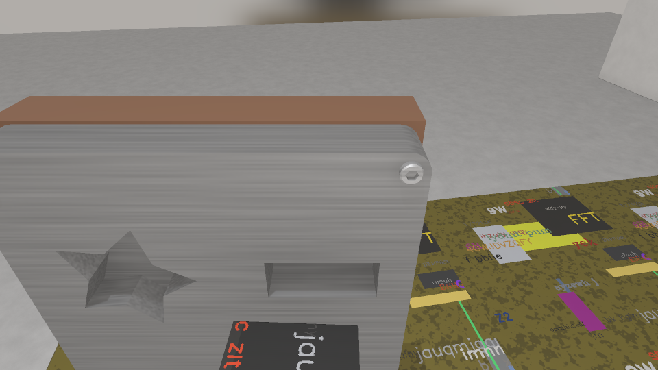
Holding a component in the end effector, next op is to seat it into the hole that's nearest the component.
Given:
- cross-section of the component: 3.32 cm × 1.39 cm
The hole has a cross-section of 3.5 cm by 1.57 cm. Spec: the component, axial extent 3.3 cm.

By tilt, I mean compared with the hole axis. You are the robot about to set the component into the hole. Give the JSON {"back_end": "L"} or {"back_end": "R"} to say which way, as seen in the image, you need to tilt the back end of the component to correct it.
{"back_end": "R"}
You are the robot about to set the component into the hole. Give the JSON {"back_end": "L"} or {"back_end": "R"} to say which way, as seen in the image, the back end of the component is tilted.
{"back_end": "L"}
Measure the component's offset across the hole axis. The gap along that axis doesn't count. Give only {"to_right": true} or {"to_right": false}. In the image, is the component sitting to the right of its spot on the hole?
{"to_right": false}
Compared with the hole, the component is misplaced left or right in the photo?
Left
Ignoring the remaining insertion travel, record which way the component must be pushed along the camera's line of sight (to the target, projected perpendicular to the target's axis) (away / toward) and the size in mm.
Toward, 2.5 mm
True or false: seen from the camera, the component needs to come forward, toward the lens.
True
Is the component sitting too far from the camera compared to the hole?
Yes
